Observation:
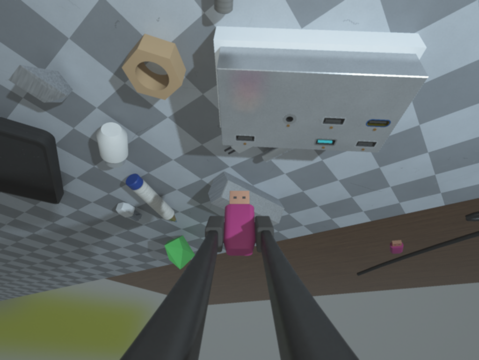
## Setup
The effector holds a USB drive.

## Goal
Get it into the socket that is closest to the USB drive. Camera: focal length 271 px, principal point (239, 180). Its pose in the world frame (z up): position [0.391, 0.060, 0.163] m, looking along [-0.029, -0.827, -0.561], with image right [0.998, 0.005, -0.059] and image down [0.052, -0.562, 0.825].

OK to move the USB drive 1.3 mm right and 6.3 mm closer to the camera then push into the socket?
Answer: Not yet. Swing the USB drive's tail end 3° left and 9° farther from the camera, pivoting on its leading end. Then make that move, and push it straight in.

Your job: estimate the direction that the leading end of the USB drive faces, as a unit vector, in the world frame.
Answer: [-0.06, -0.16, -0.99]

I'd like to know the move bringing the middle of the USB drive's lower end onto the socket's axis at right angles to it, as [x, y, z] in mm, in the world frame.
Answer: [1.5, 6.3, 0.0]

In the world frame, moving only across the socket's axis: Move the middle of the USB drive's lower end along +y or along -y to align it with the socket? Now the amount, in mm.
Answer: +y, 6.3 mm

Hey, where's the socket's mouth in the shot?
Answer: (245, 138)

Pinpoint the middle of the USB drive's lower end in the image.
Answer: (239, 192)

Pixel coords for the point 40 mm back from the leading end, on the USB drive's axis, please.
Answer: (239, 251)

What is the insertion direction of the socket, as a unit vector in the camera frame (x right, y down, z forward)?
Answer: [0.06, -0.83, 0.56]

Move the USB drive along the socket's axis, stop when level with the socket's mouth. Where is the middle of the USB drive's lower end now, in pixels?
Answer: (242, 144)

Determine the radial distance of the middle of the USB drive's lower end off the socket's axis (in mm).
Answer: 6.5 mm
